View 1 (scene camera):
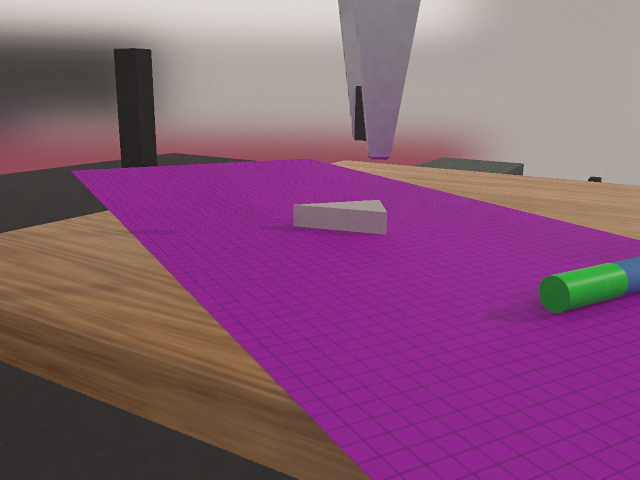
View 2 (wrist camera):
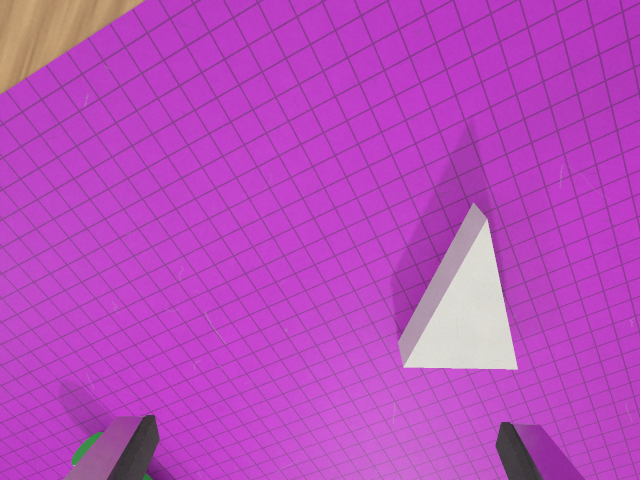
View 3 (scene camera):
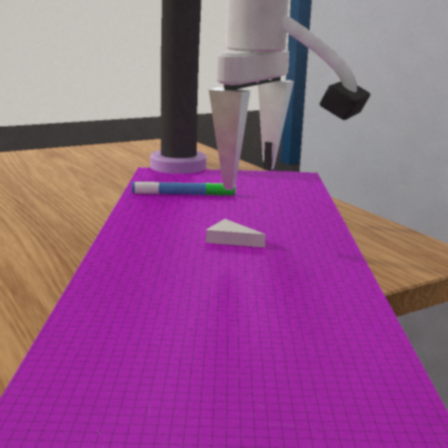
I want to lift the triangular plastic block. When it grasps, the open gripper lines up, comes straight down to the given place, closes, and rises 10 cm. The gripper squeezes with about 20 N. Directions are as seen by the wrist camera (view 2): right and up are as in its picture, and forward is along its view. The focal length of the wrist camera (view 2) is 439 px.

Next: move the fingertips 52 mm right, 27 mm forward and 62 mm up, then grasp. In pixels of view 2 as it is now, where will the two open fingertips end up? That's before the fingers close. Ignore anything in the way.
(344, 204) and (622, 207)

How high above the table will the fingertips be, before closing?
6 mm

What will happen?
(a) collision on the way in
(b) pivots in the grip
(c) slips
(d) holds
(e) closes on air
d

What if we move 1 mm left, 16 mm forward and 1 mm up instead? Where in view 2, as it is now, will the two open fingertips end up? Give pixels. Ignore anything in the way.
(174, 402) and (472, 407)

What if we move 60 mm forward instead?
(212, 364) and (437, 367)

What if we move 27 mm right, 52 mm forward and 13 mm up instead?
(276, 335) and (512, 338)
